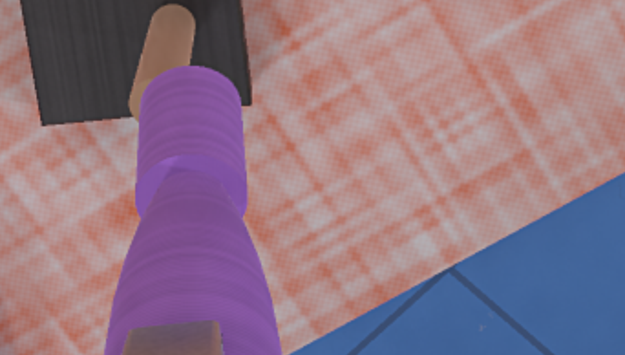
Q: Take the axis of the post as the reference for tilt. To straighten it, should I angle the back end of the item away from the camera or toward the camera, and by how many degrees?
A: Toward the camera, 12.8 degrees
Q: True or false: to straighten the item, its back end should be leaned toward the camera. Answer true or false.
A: true
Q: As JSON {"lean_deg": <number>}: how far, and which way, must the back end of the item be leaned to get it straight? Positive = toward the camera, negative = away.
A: {"lean_deg": 12.8}
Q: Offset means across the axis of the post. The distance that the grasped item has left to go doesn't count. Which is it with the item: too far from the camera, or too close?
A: Too close to the camera, 3.8 mm.
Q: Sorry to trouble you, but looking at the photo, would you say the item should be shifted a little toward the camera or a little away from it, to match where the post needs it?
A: away
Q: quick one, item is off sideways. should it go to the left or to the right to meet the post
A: to the left
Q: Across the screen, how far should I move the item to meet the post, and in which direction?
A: 5.3 mm to the left
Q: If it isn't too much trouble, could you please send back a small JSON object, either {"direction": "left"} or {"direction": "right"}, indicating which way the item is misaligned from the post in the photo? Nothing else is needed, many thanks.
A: {"direction": "right"}
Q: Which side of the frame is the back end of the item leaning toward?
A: Right
